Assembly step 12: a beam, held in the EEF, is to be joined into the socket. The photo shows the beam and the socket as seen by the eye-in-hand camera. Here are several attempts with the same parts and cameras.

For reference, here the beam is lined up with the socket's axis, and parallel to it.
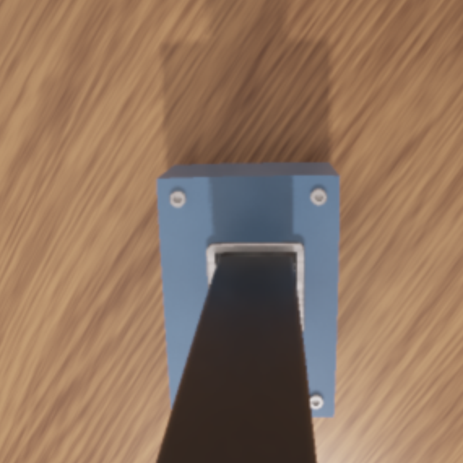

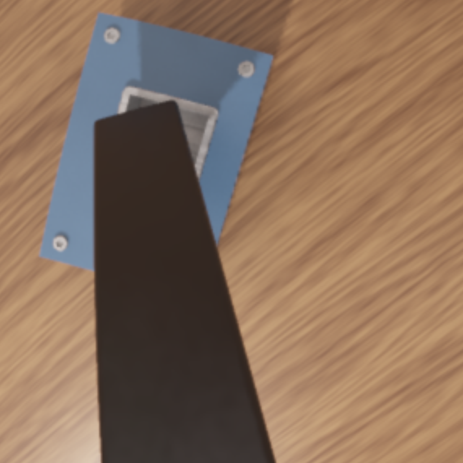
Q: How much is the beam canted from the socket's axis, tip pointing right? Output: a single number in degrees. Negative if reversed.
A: -12

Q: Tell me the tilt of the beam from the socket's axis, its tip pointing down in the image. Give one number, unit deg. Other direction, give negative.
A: -22

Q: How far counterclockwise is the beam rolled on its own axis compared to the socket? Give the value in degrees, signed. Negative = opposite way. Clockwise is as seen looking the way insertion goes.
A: 28
